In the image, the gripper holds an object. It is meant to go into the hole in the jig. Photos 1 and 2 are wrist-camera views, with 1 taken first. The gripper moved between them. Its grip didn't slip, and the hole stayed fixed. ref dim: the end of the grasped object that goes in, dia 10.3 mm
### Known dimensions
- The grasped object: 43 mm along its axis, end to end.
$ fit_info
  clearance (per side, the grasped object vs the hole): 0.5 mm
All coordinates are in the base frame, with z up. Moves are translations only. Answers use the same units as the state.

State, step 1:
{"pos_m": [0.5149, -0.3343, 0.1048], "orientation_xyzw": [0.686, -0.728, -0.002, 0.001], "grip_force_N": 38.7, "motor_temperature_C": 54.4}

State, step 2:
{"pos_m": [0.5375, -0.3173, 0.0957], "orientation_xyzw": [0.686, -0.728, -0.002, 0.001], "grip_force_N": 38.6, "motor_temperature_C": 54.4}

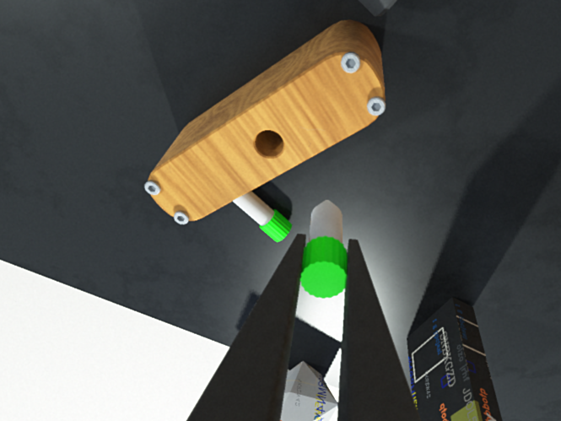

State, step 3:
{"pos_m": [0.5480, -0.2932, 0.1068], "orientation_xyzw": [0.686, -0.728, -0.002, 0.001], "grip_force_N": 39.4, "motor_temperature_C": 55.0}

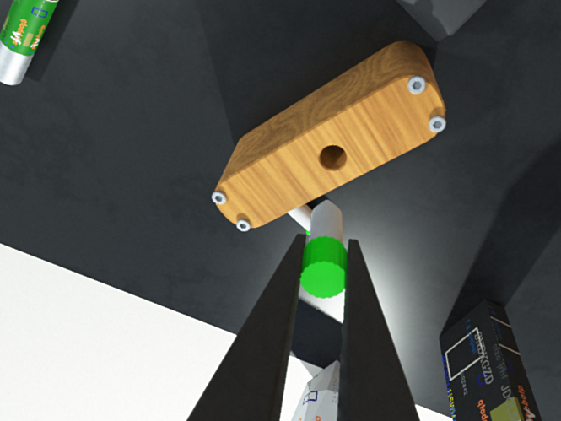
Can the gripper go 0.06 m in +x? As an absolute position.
[0.6080, -0.2932, 0.1068]
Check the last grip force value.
39.4 N
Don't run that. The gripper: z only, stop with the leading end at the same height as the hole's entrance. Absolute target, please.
[0.5480, -0.2932, 0.0716]
